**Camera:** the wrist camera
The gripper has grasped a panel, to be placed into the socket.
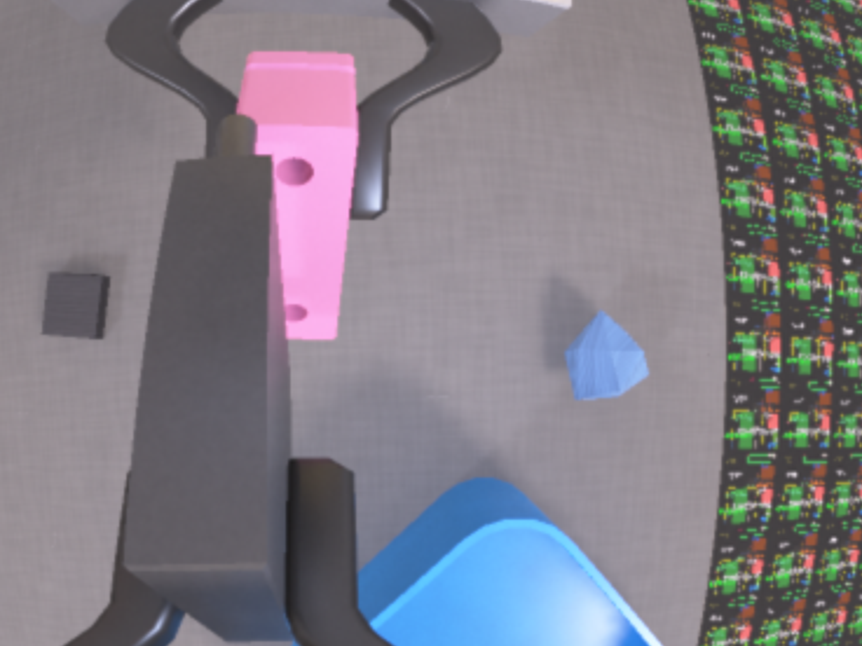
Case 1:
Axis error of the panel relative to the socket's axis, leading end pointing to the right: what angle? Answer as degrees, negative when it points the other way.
-2
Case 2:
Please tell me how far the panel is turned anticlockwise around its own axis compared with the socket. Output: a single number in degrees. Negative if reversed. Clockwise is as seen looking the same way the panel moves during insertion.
2
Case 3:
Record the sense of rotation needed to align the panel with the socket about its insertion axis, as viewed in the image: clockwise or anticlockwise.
clockwise
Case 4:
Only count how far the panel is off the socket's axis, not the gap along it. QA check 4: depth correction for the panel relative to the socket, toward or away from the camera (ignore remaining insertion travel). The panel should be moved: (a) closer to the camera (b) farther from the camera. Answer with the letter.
b
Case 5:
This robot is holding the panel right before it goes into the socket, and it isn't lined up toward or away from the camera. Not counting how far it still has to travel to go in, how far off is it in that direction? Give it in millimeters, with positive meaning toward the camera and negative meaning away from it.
+8 mm
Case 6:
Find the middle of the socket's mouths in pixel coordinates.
x=293, y=251
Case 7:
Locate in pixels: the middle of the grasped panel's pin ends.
x=249, y=215
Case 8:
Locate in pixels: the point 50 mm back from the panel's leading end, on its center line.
x=237, y=525
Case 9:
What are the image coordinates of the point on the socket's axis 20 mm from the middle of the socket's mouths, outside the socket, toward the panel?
x=289, y=348
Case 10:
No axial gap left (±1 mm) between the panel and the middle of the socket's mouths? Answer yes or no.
Yes
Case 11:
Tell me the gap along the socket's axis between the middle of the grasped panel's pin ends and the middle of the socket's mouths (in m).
0.000 m
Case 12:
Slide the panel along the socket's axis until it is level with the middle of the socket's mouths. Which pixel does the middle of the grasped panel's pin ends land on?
x=249, y=214
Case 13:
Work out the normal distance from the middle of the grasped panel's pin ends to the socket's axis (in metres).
0.011 m
